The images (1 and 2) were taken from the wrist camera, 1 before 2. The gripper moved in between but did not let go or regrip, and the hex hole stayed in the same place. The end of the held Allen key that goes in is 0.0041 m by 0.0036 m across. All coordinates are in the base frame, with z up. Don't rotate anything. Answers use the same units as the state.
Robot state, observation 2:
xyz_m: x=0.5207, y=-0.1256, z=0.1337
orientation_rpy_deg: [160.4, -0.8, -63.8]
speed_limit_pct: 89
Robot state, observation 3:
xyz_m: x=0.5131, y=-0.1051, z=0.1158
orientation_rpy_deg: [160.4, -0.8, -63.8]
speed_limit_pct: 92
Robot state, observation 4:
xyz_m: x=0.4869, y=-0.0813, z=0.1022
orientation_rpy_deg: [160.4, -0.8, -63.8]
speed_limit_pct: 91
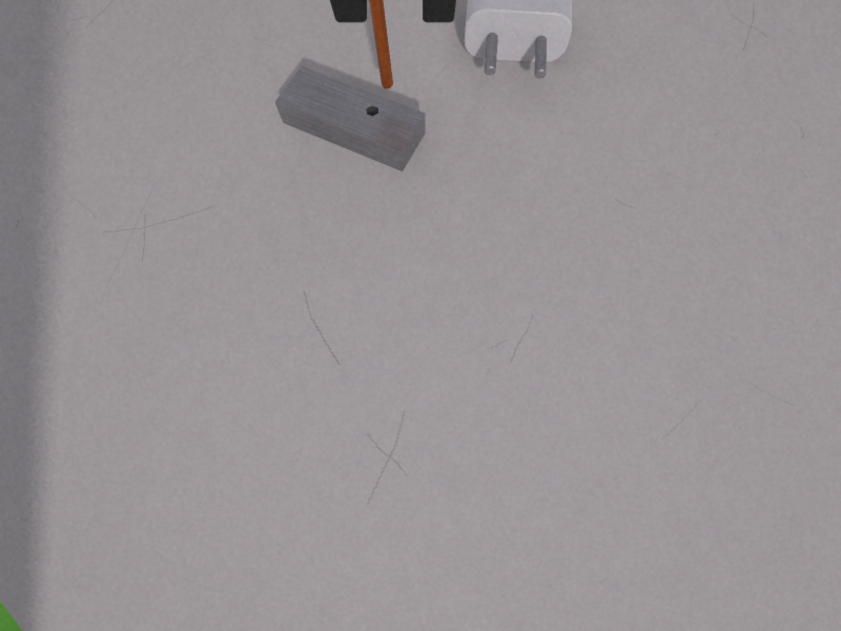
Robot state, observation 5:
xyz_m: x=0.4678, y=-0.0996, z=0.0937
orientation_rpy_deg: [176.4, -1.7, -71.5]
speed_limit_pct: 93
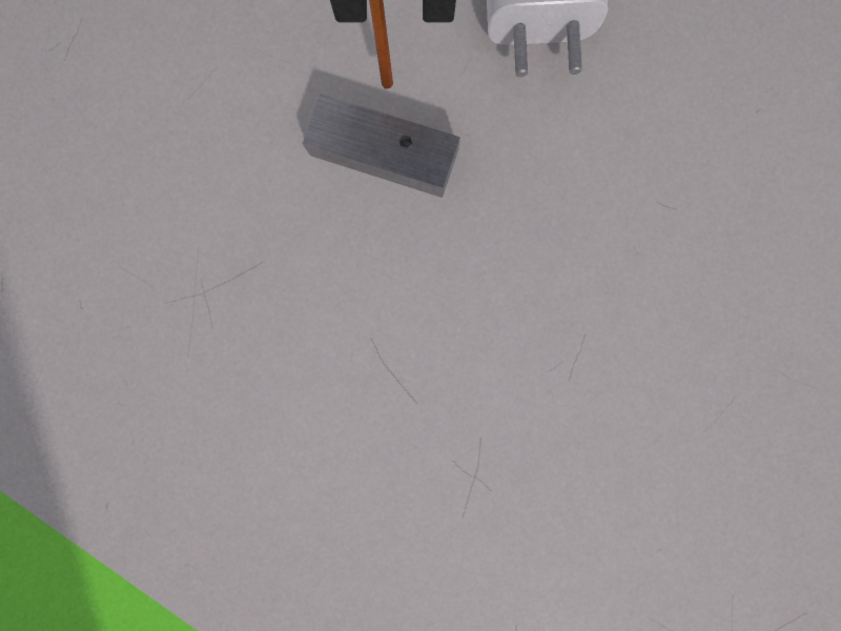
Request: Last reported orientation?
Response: [176.4, -1.7, -71.5]

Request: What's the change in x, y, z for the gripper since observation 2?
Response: x=-0.0529, y=0.0260, z=-0.0400

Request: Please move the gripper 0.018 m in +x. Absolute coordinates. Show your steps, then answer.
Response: Now at x=0.4678, y=-0.0996, z=0.0937
Move by x=0.0180, y=0.0000, z=0.0000
x: 0.4678 + 0.0180 = 0.4858
y: -0.0996 + 0.0000 = -0.0996
z: 0.0937 + 0.0000 = 0.0937
Answer: x=0.4858, y=-0.0996, z=0.0937
